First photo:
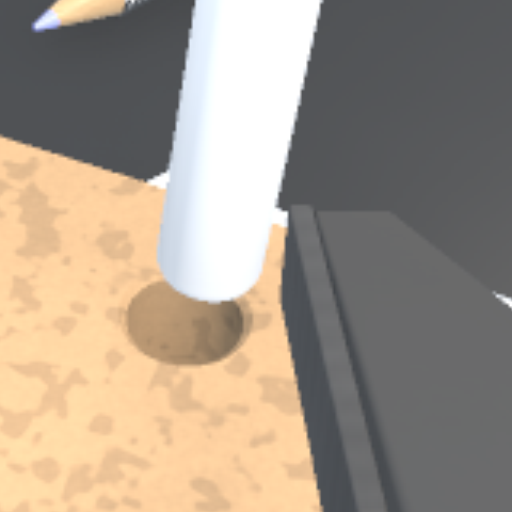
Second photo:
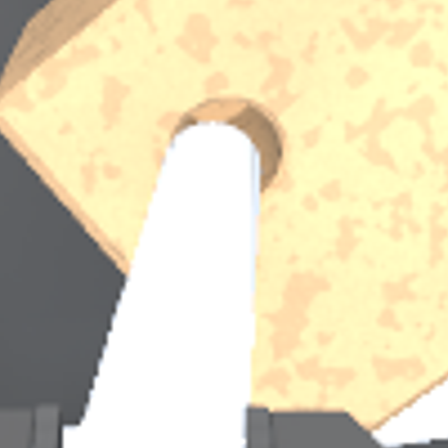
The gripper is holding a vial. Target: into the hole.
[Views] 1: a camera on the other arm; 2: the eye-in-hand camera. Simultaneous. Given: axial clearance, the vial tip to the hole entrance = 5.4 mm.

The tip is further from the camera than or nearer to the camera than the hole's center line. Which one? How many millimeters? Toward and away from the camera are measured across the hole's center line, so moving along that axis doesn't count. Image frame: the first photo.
further, 0.8 mm

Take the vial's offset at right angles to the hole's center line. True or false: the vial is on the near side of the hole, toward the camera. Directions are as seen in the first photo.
False

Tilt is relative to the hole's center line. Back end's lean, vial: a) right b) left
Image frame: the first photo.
a

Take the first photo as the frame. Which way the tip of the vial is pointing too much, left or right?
It points too much to the left.

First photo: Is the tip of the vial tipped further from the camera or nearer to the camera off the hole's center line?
nearer

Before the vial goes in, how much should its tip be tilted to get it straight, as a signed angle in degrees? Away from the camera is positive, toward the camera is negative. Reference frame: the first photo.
+2.4°

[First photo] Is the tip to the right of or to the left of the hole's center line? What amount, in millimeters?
right, 1.6 mm

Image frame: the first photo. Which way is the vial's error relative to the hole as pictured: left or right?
Right
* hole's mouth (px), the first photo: [185, 314]
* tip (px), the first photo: [207, 267]
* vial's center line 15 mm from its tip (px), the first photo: [232, 134]
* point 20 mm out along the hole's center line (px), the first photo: [198, 146]
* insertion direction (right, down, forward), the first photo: [0.00, 0.74, 0.67]
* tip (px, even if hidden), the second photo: [212, 167]
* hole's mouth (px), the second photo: [228, 156]
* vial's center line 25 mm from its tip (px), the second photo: [198, 245]
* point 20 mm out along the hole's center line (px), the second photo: [239, 212]
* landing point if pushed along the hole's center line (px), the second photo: [210, 154]
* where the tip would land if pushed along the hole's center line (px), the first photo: [203, 309]
